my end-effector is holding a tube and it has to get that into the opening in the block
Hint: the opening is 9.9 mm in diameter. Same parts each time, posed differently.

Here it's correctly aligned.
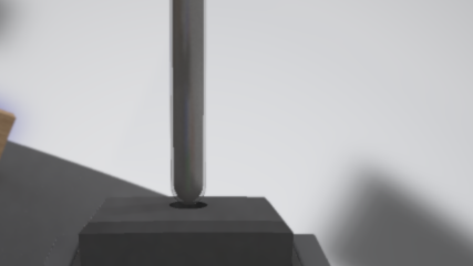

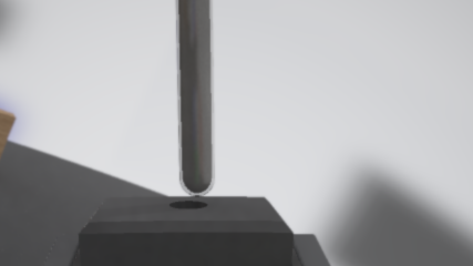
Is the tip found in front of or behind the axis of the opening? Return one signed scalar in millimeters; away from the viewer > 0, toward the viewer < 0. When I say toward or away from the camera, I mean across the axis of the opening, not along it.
-0.5
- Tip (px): (197, 195)

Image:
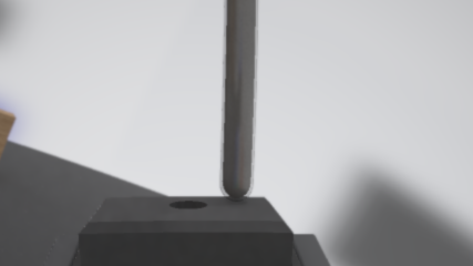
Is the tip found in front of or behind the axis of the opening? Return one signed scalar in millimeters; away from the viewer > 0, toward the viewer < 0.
4.5
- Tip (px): (235, 201)

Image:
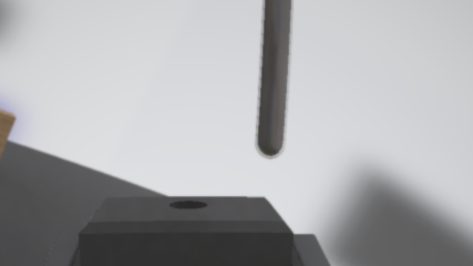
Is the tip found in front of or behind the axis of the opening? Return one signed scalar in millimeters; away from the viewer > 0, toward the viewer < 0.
21.4
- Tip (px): (269, 158)

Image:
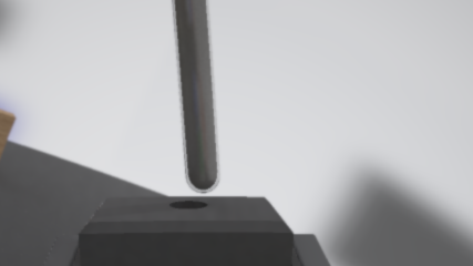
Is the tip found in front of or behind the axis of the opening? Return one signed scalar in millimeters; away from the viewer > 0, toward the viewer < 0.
1.4
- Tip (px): (204, 192)

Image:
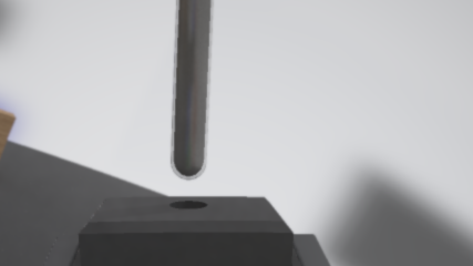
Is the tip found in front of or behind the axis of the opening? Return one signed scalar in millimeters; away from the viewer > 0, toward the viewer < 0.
-2.0
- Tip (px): (187, 179)
